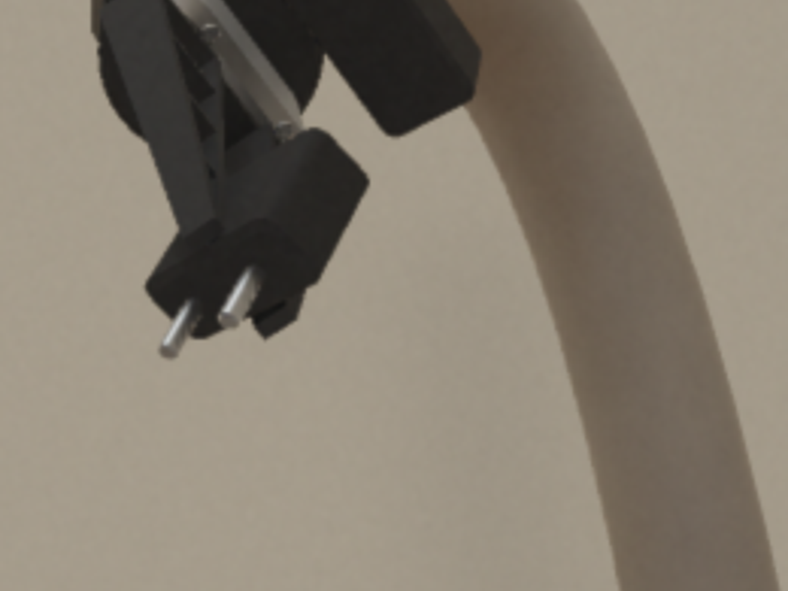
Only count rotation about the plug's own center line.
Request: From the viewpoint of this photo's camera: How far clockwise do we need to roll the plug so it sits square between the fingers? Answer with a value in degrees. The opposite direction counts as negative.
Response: 7.5
